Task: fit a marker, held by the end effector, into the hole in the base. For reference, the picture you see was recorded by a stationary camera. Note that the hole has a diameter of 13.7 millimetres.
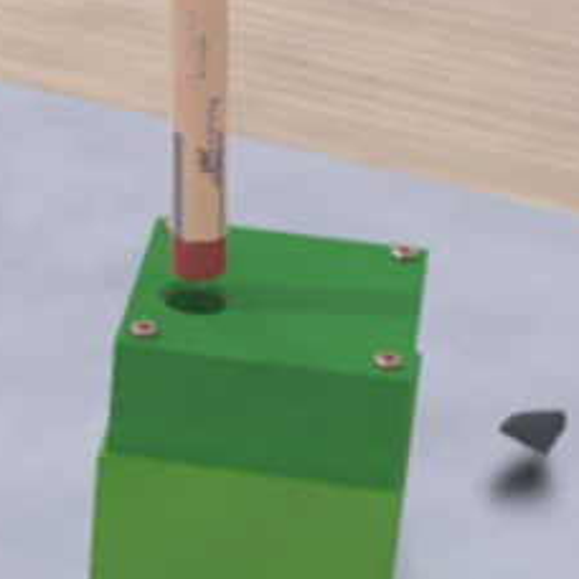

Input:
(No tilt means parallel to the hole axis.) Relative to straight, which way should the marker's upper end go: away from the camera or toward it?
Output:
Its upper end should go toward the camera.
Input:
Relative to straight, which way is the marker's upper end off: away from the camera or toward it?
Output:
Its upper end is off away from the camera.
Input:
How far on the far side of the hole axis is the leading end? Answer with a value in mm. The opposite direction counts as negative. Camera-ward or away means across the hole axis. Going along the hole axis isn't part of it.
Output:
1.8
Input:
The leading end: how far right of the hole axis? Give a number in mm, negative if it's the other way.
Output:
0.2
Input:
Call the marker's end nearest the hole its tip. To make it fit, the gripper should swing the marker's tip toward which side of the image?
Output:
Left
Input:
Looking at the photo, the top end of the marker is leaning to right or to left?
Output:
left
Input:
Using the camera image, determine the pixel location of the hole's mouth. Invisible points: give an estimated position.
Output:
x=196, y=297
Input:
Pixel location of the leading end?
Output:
x=199, y=272
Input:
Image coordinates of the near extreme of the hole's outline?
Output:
x=195, y=311
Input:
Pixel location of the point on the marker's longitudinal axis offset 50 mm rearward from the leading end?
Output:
x=199, y=50
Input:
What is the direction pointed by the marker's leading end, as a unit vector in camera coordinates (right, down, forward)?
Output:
[0.03, 0.92, 0.40]
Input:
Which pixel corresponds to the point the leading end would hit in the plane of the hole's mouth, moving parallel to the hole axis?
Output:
x=197, y=294
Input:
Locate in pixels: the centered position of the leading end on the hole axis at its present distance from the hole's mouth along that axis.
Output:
x=198, y=276
